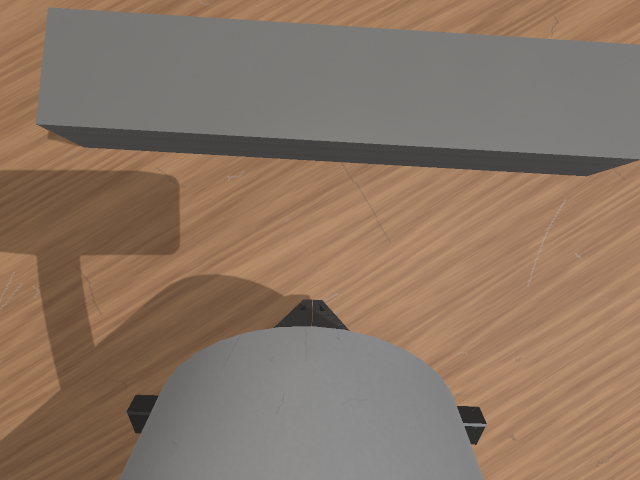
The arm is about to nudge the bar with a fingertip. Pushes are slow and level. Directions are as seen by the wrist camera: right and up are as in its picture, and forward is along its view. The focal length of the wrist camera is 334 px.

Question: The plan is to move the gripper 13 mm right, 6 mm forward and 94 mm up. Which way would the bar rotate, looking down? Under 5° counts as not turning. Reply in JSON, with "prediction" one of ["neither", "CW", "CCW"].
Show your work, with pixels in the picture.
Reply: The push goes from [312, 311] to [344, 88].
In the picture, it goes mostly up.
The center of mass is at [342, 99]. Projected to the push's height, it's at [341, 107].
The push's line passes through the center of mass.
Pushing up, through the center of mass, slides it with almost no turn.
Answer: {"prediction": "neither"}
